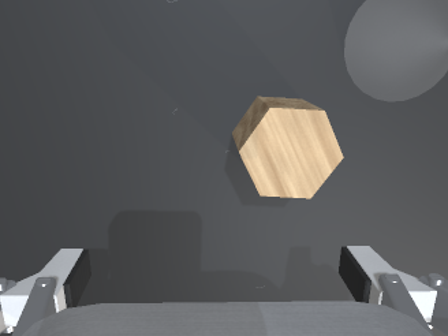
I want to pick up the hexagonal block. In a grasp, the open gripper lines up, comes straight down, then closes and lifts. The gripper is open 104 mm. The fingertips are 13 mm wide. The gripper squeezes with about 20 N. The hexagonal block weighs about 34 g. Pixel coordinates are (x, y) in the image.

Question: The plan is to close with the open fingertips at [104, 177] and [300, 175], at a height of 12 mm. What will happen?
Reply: A finger hits the hexagonal block on the way in.
